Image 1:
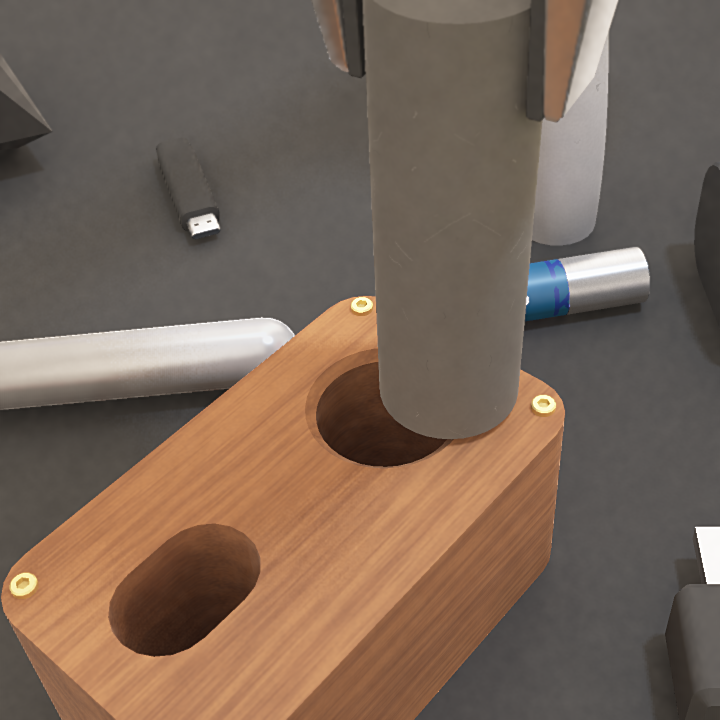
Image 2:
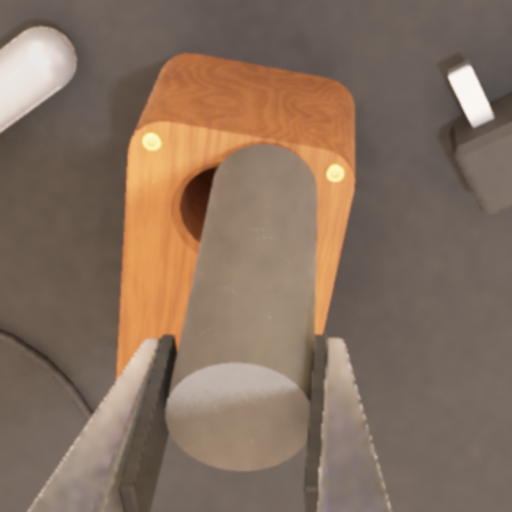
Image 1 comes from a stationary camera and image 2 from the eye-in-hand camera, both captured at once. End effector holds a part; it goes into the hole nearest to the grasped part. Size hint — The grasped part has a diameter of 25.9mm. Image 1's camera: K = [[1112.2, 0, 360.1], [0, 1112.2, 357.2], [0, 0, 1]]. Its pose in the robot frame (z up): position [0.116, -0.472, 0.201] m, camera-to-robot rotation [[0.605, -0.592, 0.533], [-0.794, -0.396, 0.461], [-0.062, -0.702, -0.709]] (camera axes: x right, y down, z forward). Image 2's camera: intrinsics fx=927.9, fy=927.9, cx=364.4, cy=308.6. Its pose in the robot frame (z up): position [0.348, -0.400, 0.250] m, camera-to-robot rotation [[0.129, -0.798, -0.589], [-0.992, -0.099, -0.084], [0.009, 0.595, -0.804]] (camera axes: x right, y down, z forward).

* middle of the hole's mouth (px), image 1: (385, 404)
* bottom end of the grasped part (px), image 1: (448, 386)
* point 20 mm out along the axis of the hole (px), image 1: (380, 327)
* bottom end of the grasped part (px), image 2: (265, 191)
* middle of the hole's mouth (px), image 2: (231, 215)
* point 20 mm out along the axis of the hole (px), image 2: (222, 259)
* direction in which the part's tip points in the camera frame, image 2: [-0.03, -0.59, 0.80]
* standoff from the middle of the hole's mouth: 2.0 mm
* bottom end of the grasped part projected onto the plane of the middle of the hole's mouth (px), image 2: (265, 187)
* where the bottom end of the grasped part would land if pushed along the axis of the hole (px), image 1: (448, 393)

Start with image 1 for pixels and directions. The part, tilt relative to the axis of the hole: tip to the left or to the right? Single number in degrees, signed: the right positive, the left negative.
-1

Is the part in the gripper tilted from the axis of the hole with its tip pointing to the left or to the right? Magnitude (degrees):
1° left

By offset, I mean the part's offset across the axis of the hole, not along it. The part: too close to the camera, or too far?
Too far

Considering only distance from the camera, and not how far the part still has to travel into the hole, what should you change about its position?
Move it closer to the camera

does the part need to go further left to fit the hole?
yes

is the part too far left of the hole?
no
